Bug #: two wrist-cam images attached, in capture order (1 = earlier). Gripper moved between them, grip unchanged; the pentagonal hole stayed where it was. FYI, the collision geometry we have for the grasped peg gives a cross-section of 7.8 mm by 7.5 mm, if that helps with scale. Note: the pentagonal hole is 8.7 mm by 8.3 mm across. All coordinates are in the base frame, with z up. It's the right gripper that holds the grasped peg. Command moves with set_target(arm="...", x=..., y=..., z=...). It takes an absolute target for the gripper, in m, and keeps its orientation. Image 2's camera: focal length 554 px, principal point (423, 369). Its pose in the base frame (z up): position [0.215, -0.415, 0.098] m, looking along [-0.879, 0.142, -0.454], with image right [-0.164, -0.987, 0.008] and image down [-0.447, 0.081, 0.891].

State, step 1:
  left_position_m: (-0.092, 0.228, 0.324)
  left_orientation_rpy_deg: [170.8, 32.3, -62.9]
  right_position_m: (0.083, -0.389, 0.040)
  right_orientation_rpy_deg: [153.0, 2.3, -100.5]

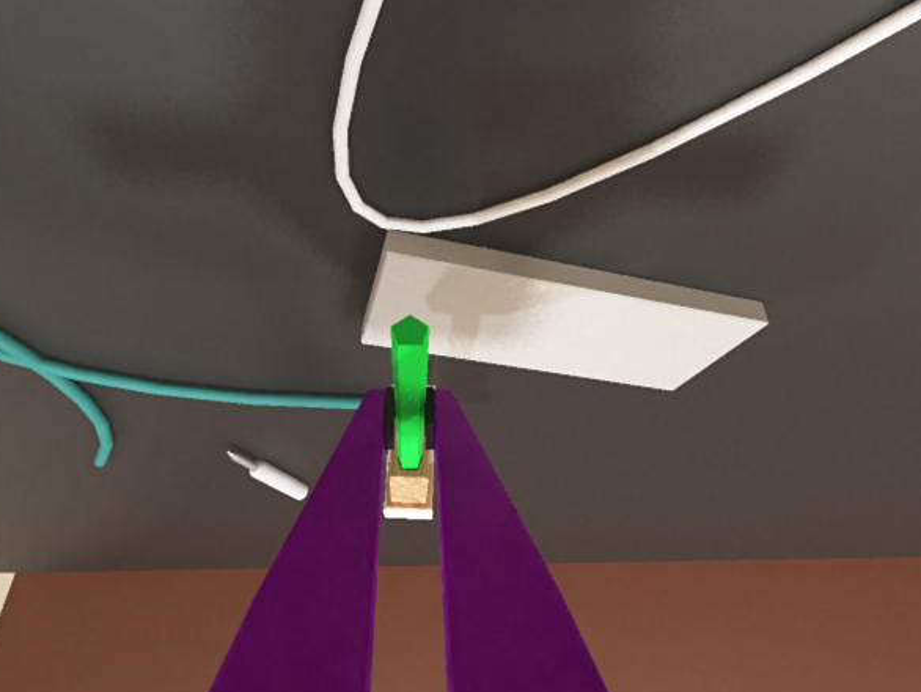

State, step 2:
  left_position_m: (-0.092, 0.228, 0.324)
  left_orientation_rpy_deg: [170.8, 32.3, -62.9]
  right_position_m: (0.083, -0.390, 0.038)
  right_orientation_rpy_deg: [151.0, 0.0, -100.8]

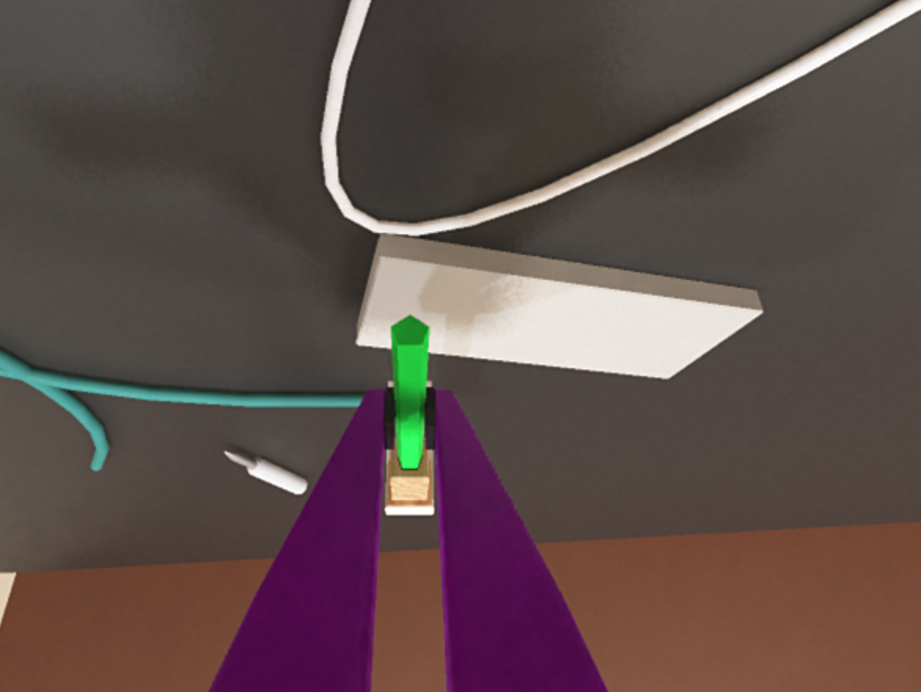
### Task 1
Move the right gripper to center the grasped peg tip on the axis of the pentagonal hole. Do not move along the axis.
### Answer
set_target(arm="right", x=0.083, y=-0.390, z=0.038)
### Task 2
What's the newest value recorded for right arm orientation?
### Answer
[151.0, 0.0, -100.8]
